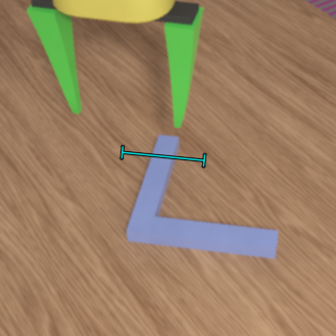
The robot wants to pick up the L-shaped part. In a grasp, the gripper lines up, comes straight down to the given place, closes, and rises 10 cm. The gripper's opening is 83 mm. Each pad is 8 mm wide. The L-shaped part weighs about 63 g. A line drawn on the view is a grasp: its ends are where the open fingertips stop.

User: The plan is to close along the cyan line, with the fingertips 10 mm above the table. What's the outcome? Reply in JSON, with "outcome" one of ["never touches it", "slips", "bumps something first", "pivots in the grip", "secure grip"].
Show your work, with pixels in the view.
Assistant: Open fingertips: (122, 152) and (204, 160)
Way in: clear.
The fingers overlap it by 4 mm from their tips.
Width at the pads: 19 mm
Once gripped, the pads press on it head-on.
Weight: about 63 g
Center of mass: (180, 208), 71 mm horizontally from the middle of where it's gripped
The pads can hold that.
Answer: {"outcome": "secure grip"}
